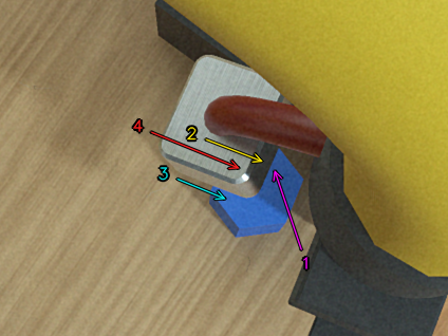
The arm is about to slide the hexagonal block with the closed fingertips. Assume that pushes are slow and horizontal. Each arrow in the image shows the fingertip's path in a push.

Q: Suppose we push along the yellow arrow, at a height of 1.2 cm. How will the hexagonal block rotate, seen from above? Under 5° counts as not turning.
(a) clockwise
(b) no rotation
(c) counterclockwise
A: a
